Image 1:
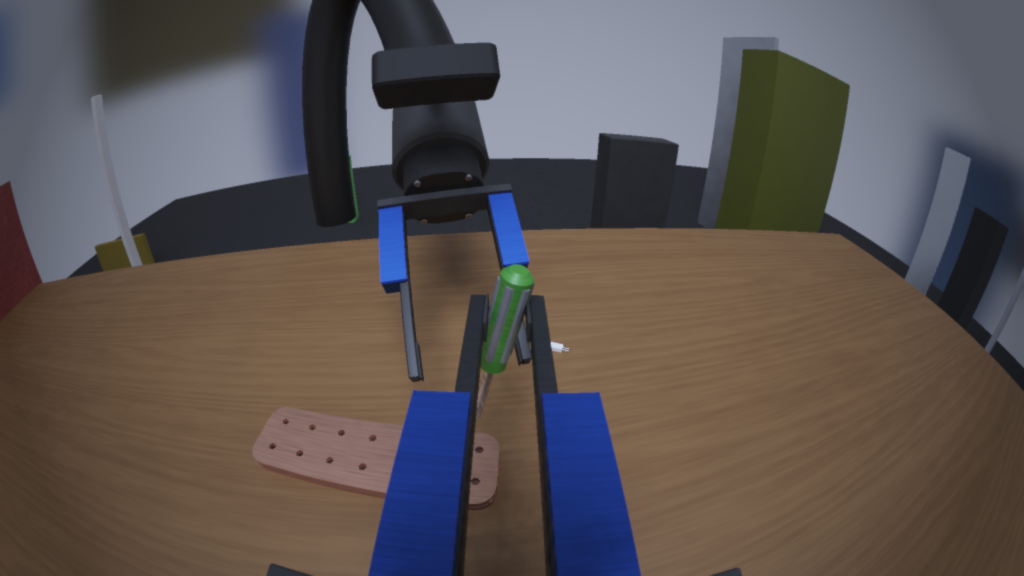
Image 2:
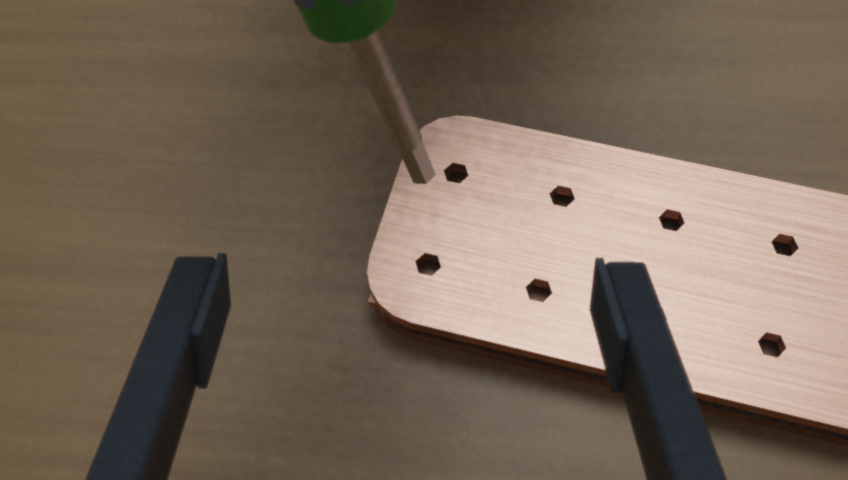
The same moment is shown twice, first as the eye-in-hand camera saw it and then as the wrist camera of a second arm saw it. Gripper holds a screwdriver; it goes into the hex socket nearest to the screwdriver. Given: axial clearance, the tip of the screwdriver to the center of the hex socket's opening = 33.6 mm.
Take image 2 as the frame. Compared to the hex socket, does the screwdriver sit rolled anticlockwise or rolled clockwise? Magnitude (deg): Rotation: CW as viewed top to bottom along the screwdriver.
3 degrees anticlockwise

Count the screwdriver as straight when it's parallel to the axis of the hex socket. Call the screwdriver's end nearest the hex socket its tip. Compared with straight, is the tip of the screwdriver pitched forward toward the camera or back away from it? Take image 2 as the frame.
The tip is pitched forward toward the camera.

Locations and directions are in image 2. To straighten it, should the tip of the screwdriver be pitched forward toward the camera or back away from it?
The tip should be pitched back away from the camera.

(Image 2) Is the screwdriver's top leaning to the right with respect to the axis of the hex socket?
No

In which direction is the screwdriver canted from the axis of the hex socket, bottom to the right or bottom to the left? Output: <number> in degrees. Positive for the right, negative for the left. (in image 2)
12

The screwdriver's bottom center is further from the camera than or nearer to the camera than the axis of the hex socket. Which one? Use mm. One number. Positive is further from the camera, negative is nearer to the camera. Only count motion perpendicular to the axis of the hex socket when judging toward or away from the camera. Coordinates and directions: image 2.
0.3
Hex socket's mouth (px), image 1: (479, 449)
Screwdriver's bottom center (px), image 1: (476, 415)
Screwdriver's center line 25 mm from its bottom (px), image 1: (485, 385)
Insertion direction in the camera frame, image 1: [-0.01, 0.85, 0.52]
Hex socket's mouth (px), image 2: (428, 264)
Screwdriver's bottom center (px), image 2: (423, 175)
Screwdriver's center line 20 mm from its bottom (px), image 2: (391, 101)
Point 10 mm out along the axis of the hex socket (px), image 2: (426, 240)
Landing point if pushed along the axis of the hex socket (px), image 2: (428, 263)
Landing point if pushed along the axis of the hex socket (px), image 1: (479, 450)
